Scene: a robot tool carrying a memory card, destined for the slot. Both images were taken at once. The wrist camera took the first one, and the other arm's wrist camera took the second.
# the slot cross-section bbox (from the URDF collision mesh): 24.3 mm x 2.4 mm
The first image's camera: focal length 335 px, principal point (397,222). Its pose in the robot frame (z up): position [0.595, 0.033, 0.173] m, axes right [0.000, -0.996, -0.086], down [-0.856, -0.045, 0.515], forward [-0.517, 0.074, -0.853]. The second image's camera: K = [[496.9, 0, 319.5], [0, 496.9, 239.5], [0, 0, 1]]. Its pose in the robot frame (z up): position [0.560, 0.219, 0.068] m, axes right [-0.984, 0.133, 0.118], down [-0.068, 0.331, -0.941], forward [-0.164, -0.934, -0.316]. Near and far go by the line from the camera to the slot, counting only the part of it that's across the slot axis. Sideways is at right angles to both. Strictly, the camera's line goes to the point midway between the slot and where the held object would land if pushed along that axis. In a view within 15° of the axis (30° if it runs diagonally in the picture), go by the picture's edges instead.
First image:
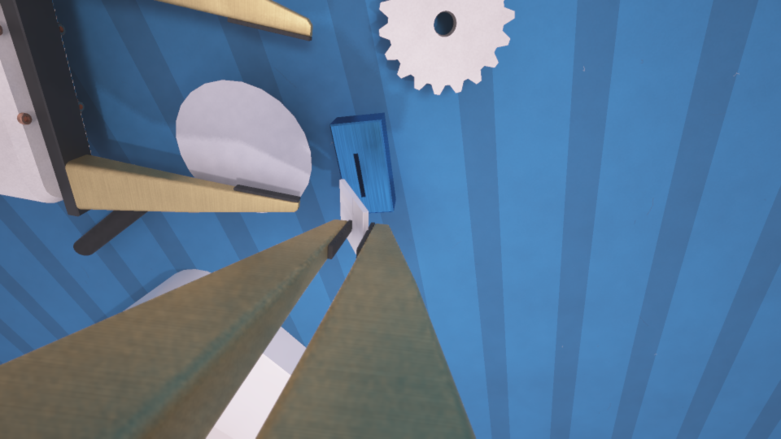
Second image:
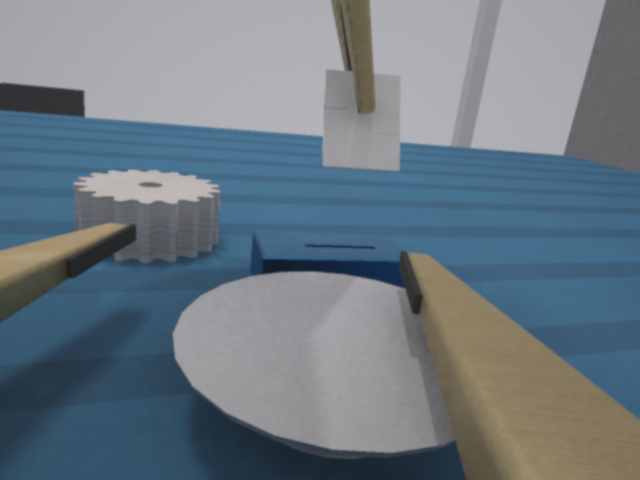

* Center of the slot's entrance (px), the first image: (359,176)
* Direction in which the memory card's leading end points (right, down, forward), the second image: [-0.04, 0.98, -0.17]

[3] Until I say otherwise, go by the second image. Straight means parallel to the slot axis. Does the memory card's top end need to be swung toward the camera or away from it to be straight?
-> The top end needs to be swung toward the camera.

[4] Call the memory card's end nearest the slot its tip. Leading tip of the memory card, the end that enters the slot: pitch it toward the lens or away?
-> Away
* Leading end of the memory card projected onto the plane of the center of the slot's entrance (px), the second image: (349,250)
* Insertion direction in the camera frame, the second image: [-0.12, 0.94, 0.32]

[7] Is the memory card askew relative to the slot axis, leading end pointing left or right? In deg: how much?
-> Right, 6 degrees
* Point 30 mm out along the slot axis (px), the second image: (353,156)
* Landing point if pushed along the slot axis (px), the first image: (354,179)

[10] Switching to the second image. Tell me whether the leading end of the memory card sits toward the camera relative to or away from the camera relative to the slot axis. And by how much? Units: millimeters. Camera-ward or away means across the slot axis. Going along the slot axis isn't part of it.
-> Toward, 2.5 mm

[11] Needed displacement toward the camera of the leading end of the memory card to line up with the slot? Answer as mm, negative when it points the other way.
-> -2.5
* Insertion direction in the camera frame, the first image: [0.09, -0.52, 0.85]
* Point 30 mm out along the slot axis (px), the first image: (347,203)
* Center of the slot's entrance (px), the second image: (340,246)
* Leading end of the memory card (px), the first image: (342,203)
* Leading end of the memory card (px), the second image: (360,169)
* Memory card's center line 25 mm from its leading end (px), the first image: (359,231)
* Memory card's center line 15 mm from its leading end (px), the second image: (361,123)

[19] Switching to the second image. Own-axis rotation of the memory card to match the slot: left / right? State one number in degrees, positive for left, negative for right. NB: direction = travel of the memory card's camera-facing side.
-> -10

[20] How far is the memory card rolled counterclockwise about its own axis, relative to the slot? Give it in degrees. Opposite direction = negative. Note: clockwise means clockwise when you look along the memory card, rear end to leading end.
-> -10
